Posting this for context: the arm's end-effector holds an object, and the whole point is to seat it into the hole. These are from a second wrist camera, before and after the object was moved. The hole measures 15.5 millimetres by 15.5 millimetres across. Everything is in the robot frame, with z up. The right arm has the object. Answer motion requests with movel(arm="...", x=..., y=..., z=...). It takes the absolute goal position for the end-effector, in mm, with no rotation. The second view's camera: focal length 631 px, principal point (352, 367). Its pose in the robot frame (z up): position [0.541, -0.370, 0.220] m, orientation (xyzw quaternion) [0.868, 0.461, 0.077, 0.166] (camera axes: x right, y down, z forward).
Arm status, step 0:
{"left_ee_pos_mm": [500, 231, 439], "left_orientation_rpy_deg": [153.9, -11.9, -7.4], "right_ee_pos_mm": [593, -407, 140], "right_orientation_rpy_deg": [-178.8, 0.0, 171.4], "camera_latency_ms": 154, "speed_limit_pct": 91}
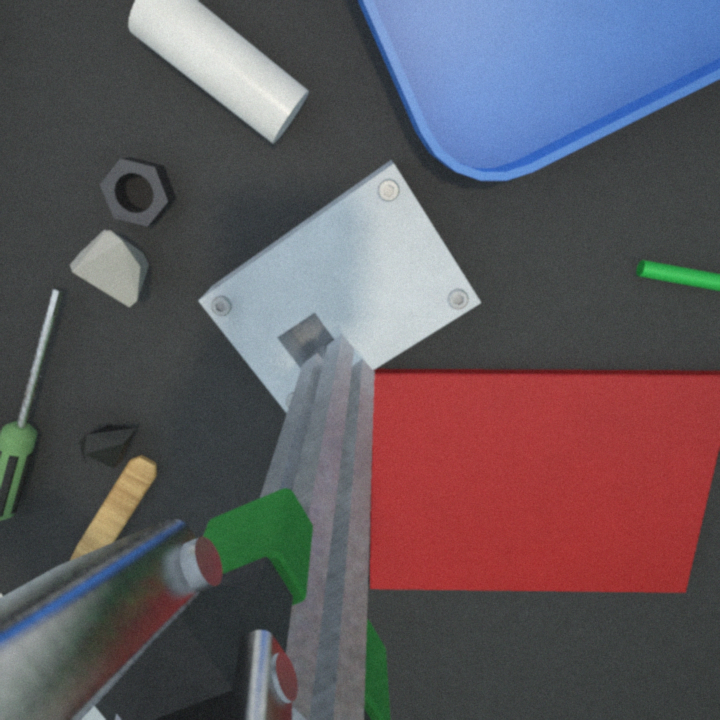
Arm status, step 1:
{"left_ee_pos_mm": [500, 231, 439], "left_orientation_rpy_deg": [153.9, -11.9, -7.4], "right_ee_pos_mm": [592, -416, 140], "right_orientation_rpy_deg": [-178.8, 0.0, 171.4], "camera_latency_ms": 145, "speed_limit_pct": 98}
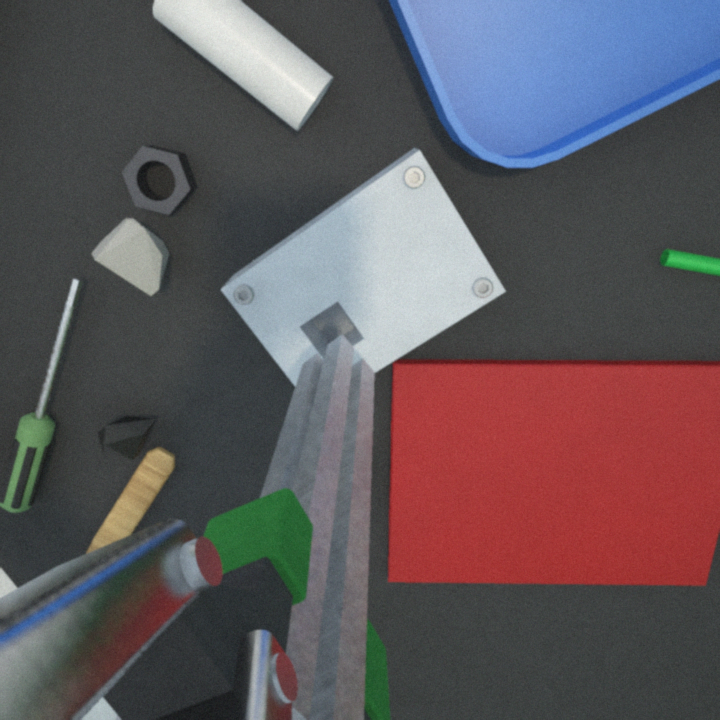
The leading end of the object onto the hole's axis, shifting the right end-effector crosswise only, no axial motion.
movel(arm="right", x=588, y=-417, z=140)

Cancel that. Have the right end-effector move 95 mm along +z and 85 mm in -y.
movel(arm="right", x=592, y=-501, z=235)
